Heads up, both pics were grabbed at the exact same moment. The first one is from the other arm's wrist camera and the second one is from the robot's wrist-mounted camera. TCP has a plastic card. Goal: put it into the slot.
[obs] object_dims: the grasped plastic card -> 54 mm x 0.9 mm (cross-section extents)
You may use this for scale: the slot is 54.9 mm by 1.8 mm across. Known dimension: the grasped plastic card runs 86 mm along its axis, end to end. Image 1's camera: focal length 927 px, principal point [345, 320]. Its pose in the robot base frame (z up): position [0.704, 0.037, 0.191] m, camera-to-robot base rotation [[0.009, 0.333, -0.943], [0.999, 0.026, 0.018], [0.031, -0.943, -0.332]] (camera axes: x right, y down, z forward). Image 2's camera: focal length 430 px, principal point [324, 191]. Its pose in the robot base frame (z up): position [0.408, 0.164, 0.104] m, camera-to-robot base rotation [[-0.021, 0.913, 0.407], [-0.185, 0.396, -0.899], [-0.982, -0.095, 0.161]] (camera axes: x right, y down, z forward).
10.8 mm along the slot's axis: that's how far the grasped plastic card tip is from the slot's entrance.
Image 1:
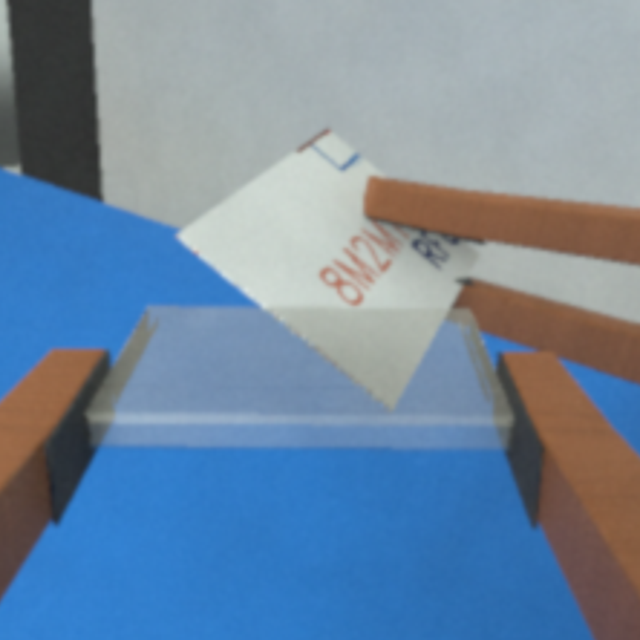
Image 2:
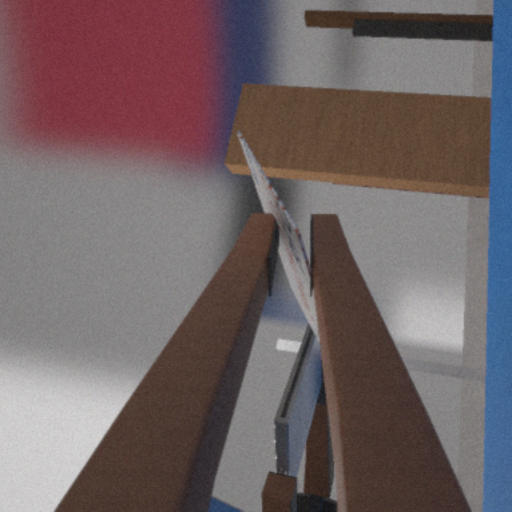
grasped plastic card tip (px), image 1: [284, 323]
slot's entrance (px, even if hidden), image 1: [309, 321]
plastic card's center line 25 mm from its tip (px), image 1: [327, 275]
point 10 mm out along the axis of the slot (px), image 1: [310, 303]
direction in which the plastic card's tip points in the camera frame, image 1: [-0.32, 0.41, -0.85]
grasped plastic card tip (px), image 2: [315, 332]
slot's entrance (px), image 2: [301, 360]
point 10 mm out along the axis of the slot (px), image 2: [301, 341]
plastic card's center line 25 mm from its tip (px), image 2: [303, 298]
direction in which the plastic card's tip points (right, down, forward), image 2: [0.16, 0.74, 0.66]
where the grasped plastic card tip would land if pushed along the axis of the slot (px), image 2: [314, 352]
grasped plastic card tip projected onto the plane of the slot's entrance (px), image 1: [280, 343]

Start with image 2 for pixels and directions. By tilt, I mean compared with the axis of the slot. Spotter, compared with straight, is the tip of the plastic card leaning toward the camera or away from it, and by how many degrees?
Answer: Away from the camera, 17°

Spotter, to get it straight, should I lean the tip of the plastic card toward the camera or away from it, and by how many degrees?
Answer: Toward the camera, 17°

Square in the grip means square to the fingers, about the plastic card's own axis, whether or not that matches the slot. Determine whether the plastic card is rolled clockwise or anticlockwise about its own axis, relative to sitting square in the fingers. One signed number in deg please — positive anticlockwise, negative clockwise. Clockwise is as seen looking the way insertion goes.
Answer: +24

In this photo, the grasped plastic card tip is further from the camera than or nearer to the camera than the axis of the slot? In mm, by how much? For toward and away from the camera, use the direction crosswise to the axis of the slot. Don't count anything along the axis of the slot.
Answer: 4 mm further

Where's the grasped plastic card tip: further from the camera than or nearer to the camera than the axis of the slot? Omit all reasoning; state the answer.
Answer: further

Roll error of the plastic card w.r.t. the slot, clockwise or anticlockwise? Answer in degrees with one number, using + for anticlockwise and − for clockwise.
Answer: +35

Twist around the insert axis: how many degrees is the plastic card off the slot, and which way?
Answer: 35°, counterclockwise

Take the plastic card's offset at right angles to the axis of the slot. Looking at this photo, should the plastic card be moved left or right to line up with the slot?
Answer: It should be moved left.

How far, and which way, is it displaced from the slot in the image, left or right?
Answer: 6 mm right

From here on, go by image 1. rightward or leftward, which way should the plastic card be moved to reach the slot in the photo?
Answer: rightward
